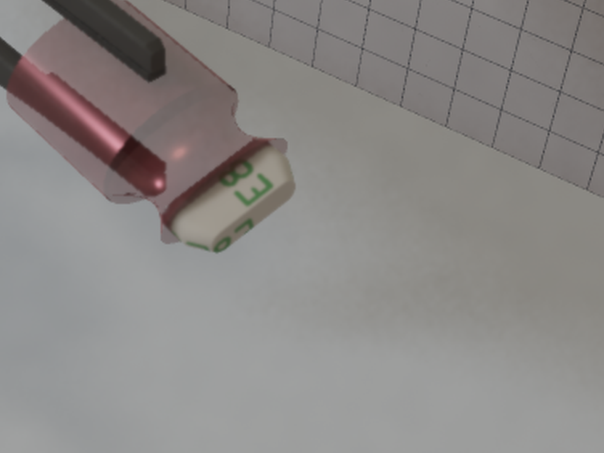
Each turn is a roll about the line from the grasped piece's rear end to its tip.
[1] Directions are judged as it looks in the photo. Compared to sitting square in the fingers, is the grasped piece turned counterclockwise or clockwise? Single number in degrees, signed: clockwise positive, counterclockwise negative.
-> -16

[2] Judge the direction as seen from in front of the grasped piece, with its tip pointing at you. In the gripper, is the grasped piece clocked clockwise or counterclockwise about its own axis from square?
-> Counterclockwise

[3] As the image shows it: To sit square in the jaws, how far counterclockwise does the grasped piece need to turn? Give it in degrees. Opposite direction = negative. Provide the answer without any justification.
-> -16

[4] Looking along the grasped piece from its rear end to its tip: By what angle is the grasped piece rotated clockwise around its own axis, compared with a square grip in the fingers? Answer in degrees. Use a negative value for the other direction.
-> 16
